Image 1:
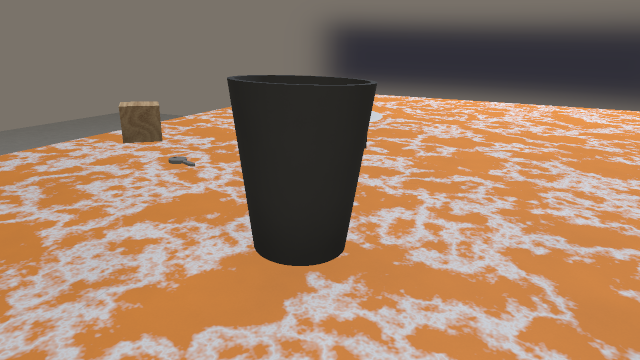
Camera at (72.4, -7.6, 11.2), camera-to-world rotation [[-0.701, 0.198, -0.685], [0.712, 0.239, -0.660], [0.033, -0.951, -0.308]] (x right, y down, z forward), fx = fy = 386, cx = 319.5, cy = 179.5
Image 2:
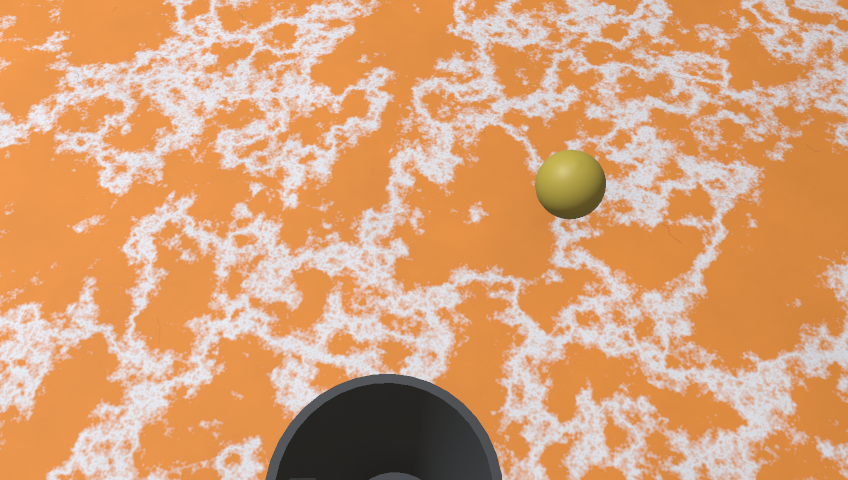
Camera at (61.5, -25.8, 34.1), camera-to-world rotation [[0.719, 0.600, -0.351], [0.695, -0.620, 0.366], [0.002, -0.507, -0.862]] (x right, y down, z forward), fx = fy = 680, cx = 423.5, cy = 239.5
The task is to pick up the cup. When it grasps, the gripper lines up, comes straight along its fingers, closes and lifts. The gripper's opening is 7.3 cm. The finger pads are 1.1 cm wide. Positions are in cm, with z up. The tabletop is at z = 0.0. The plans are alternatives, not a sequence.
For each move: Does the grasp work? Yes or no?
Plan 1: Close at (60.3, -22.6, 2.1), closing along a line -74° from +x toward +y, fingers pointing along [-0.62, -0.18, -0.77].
No
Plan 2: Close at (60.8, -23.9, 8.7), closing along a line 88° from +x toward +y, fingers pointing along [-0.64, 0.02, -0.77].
No
